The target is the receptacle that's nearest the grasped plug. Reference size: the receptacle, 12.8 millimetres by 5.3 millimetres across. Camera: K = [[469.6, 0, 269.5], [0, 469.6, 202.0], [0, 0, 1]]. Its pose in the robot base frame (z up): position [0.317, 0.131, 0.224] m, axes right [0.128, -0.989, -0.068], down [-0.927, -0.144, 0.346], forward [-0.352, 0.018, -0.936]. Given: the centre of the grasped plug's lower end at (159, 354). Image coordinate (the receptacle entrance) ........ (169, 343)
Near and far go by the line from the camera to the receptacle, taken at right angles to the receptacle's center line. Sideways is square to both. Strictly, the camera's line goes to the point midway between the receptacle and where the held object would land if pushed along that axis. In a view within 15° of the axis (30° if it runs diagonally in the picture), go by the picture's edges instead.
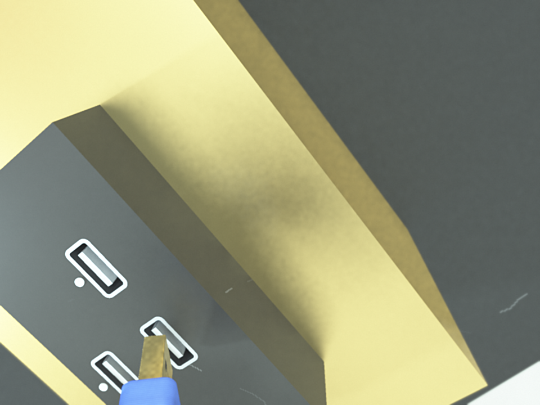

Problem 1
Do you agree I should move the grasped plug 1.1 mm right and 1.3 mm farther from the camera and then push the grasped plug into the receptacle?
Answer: Not yet. Tilt the grasped plug's rear end 14° left and 6° closer to the camera, pivoting on its leading end. Turn it 37° counterclockwise, as seen from its rear end. Then make that move, and push it straight in.
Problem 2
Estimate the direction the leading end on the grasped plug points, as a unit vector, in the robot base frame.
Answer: [0.16, 0.20, -0.96]
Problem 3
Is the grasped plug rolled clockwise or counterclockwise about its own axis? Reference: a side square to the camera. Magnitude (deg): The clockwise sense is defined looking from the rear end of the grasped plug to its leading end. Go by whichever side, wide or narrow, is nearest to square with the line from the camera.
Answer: 12° counterclockwise
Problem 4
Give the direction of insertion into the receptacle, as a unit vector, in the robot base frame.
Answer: [0.00, 0.00, -1.00]
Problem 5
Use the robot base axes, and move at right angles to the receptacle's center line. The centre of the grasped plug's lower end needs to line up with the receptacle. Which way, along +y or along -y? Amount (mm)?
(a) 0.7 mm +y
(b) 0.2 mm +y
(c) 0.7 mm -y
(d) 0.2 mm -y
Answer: c
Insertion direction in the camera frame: [0.07, -0.35, 0.94]
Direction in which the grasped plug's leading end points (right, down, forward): [-0.12, -0.52, 0.85]
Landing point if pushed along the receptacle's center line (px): (166, 337)
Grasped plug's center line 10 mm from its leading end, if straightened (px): (144, 386)
